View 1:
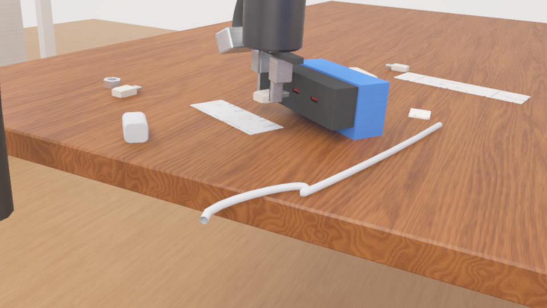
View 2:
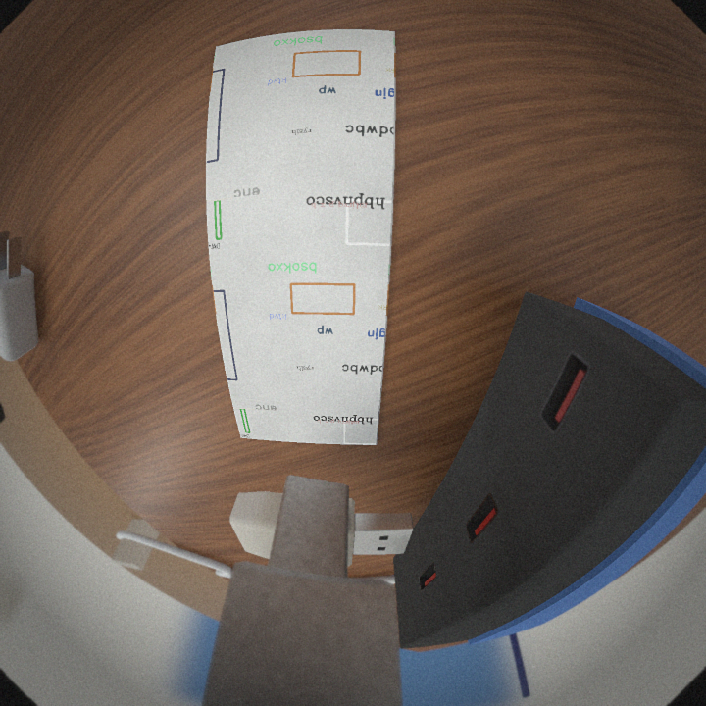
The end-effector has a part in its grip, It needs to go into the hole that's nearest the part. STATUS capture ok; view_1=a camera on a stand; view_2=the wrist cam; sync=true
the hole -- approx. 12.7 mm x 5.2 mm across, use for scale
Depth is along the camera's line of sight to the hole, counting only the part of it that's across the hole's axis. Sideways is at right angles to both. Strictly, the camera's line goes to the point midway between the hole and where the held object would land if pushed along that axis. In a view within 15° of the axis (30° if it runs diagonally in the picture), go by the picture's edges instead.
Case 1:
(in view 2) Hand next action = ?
Tilt the part's tail end 4 degrees up in the image and 7 degrees towards the camera, pivoting on its tip. Shift the part 3.1 mm up in the image and 4.2 mm towards the camera. Then slide it straight in.
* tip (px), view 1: (285, 93)
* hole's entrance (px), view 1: (295, 91)
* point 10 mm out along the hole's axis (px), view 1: (287, 91)
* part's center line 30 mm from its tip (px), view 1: (263, 96)
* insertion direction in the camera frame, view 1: [0.86, -0.14, 0.49]
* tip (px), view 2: (407, 534)
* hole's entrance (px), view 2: (480, 519)
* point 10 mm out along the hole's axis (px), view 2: (441, 520)
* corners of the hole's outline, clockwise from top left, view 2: (490, 494), (497, 512), (471, 542), (466, 525)
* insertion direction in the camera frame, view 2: [0.98, 0.16, 0.07]
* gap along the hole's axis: 16.1 mm
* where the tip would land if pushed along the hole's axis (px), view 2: (471, 532)
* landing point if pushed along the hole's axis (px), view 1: (298, 91)
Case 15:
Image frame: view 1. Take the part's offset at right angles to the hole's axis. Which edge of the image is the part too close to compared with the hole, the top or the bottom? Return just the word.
bottom
